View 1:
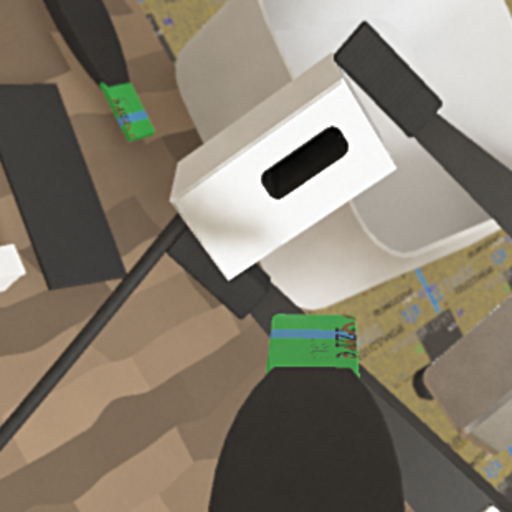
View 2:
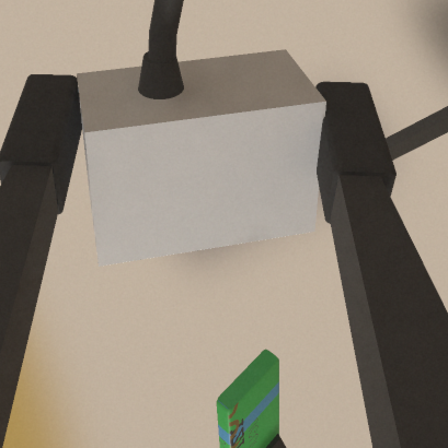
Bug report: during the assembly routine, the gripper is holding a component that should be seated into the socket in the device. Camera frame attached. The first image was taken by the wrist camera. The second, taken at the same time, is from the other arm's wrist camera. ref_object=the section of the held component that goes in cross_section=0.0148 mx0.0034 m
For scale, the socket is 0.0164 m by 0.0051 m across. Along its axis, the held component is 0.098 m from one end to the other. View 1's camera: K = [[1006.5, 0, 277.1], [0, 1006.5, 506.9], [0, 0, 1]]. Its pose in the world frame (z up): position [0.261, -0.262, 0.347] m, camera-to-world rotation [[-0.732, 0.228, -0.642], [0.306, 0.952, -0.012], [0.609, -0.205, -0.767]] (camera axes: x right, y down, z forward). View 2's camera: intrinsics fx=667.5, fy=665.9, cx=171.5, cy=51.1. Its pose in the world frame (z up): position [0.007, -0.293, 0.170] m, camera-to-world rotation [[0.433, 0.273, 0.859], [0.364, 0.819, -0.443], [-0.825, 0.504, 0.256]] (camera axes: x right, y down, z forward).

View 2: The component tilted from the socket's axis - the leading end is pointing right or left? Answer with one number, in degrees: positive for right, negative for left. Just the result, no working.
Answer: -2.8
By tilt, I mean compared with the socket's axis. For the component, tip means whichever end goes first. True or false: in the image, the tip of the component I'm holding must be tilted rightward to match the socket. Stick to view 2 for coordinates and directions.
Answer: True
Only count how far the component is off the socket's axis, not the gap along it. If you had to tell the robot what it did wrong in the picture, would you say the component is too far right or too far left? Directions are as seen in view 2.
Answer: I'd say it's too far right.
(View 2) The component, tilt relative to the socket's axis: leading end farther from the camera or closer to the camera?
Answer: Closer
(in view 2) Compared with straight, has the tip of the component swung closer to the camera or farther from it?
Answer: closer
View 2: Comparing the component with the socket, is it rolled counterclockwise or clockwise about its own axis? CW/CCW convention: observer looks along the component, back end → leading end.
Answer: Clockwise
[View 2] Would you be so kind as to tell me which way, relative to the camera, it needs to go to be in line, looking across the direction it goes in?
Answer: Away from the camera
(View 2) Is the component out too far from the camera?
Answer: No
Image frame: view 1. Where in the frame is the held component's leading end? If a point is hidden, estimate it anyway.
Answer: [314, 323]
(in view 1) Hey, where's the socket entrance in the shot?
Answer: [304, 163]
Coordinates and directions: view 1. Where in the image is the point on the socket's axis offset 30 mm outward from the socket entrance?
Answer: [313, 212]
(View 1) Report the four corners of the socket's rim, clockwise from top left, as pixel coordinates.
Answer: [260, 177], [334, 125], [348, 149], [275, 199]
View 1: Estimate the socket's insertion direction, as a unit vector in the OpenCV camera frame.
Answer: [-0.02, -0.55, 0.83]
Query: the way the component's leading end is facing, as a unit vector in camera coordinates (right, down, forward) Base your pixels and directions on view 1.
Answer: [0.05, -0.55, 0.83]
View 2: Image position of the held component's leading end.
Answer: [248, 378]
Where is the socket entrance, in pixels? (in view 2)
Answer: [166, 216]
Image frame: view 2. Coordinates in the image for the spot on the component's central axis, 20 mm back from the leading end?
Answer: [250, 441]
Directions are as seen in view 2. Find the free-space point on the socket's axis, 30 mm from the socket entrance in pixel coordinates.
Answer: [171, 328]
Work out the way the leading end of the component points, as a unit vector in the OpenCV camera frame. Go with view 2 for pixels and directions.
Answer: [-0.08, -0.87, -0.49]
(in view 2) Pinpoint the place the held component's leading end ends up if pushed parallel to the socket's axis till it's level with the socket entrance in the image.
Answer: [251, 277]
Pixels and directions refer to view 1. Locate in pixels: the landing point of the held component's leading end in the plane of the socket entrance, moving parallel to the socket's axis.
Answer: [307, 272]
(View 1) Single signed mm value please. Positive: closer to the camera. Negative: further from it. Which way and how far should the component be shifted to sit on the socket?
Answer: 21.1
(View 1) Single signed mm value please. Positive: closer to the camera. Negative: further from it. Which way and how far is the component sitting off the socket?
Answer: -21.1
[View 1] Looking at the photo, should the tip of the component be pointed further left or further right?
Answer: It should be pointed further left.
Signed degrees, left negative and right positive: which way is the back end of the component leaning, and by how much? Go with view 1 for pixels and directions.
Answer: -3.9°
